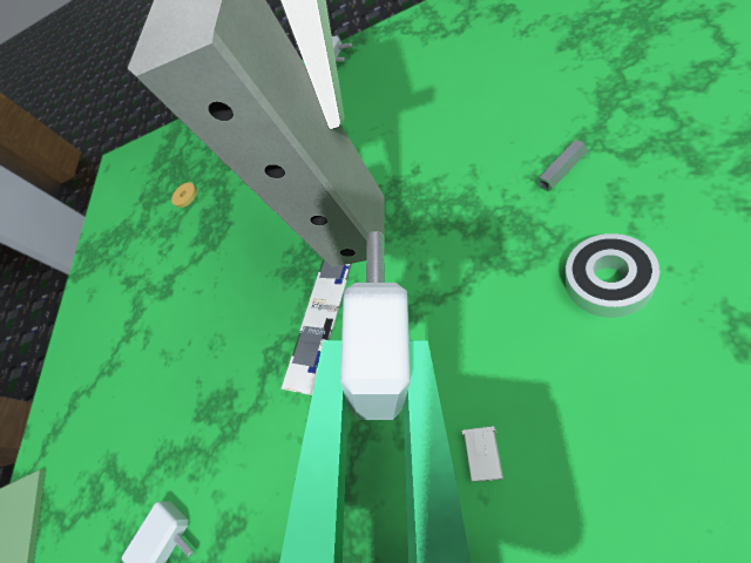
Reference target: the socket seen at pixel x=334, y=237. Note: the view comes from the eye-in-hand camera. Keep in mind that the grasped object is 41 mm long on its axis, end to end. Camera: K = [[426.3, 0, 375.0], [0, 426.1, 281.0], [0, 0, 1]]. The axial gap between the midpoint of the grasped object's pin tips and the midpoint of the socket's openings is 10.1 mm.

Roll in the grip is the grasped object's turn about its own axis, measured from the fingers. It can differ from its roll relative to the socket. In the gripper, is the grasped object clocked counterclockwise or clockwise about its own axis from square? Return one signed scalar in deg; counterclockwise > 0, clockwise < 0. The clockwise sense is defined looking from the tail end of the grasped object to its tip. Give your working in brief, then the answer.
Across its tip, its midline runs from [367, 253] to [383, 253]
Square in the fingers, that would run from [367, 253] to [383, 253]
So it's rolled about 0°
=> 0
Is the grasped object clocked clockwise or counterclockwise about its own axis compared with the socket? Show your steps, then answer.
Across its tip, its midline runs from [367, 253] to [383, 253]
Matched to the socket, that would run from [368, 255] to [382, 252]
So it's rolled about 22° clockwise
=> clockwise
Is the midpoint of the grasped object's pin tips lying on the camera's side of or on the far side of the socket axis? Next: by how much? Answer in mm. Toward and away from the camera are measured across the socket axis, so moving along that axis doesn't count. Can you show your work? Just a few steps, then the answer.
Tip at [375, 253], socket at [334, 237]
Gap along the axis ≈ 10.1 mm
Pushed straight in, it lands at [375, 222]
Its miss has a component of 16.2 px towards the camera
Scale that way ≈ 1.91 px/mm
Offset = 16.2 / 1.91 = 8.5 mm
=> 8.5 mm to the camera's side
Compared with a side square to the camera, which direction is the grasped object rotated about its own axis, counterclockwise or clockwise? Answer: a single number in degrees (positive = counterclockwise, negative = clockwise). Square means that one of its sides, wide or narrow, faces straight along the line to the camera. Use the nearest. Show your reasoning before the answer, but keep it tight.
Across its tip, its midline runs from [367, 253] to [383, 253]
Square to the camera, that would run from [367, 253] to [383, 253]
So it's rolled about 0°
=> 0
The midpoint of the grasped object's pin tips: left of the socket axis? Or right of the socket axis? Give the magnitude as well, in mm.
11.8 mm right
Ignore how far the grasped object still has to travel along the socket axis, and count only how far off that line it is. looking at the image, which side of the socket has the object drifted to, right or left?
right
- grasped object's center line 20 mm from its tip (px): [375, 323]
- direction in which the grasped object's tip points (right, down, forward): [0.00, -0.89, 0.45]
